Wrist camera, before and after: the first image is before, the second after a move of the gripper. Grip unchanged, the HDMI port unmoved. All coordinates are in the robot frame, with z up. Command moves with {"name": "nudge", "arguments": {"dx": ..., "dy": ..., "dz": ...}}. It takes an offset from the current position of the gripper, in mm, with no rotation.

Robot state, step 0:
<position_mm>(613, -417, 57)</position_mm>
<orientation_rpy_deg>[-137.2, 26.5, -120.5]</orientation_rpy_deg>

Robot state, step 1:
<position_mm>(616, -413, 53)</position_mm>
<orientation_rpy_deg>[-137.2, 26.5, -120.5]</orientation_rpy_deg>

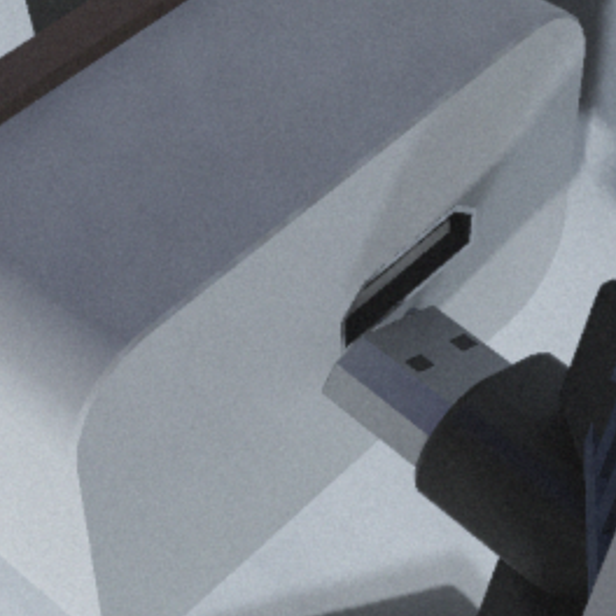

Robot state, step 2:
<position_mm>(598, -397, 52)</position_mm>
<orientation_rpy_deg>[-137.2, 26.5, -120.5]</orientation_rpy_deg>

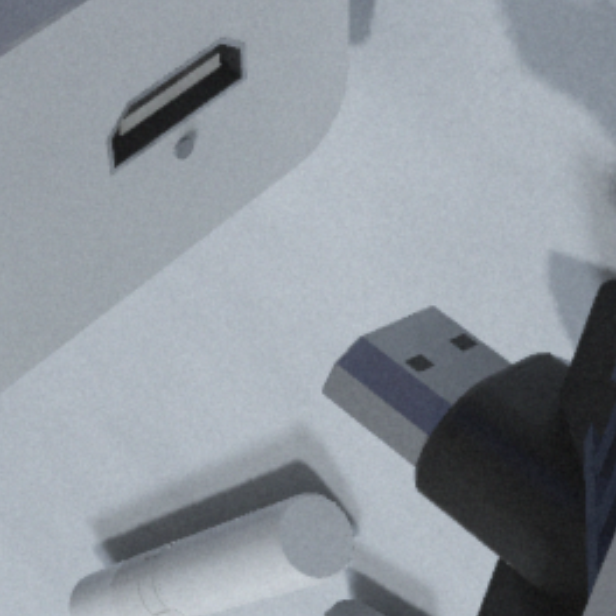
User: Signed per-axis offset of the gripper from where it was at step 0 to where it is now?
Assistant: (-15, 20, -5)
